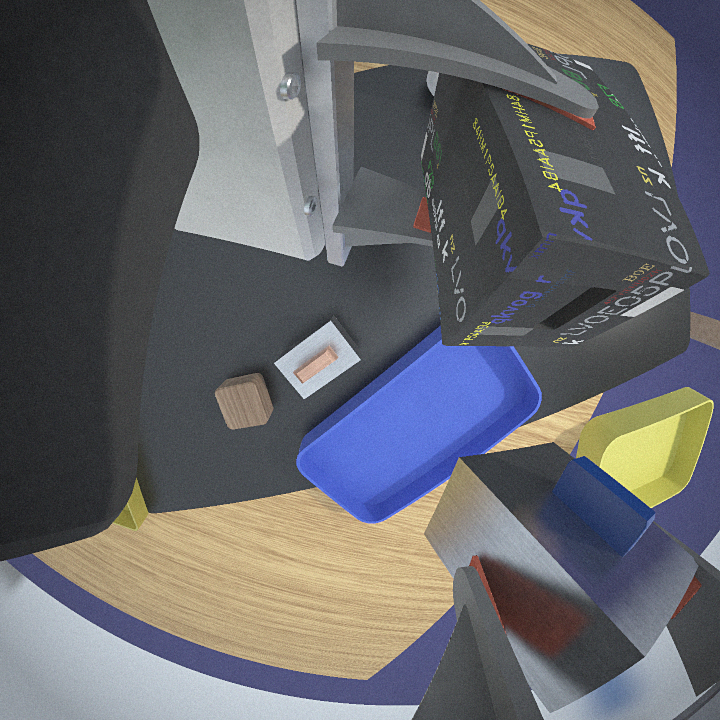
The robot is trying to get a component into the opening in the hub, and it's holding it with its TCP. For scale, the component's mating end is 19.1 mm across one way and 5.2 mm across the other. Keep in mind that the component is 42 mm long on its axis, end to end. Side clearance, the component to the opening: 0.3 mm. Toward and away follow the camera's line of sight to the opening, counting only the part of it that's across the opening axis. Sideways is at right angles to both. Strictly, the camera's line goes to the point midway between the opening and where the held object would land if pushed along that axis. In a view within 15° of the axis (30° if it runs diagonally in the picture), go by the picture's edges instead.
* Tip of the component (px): (614, 485)
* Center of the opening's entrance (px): (570, 311)
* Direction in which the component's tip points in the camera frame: [0.21, -0.92, -0.33]
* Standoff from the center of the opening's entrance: 30.2 mm
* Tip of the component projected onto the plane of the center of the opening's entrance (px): (598, 312)

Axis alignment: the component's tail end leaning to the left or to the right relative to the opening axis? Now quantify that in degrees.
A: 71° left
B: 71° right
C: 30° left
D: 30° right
C

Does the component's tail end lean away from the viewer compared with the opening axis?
Yes

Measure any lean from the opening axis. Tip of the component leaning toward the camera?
Yes

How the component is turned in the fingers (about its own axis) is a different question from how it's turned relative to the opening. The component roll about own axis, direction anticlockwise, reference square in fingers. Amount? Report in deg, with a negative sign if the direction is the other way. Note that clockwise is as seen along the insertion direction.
-20

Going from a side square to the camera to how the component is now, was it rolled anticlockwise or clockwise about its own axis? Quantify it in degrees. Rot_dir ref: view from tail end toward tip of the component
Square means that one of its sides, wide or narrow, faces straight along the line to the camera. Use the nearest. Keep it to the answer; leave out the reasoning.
13° anticlockwise

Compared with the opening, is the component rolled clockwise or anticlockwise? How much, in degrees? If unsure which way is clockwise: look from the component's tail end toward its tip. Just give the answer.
23° clockwise

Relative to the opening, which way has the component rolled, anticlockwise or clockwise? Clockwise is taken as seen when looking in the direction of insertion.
Clockwise
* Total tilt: 35°
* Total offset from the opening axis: 6.1 mm
